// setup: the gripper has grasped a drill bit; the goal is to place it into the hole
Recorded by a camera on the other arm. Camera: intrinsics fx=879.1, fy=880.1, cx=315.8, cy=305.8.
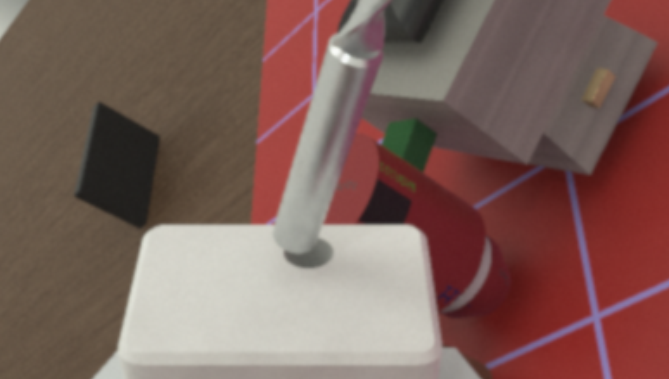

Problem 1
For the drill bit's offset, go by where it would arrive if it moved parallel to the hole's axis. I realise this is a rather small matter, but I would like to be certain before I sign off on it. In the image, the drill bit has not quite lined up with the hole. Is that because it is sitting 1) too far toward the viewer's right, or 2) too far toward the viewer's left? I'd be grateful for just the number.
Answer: 2
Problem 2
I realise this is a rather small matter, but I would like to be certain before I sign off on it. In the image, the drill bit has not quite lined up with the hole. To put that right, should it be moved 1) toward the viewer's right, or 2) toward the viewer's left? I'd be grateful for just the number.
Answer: 1
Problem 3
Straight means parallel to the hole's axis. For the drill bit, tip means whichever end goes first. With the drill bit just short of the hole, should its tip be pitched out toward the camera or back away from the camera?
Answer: Out toward the camera
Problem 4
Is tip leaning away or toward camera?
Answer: away
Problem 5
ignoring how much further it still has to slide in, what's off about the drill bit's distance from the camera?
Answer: it's too close
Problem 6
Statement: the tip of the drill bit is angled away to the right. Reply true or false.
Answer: false
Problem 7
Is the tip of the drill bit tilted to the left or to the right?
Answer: The tip is tilted to the left.
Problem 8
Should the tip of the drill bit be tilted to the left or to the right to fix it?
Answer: The tip should be tilted to the right.
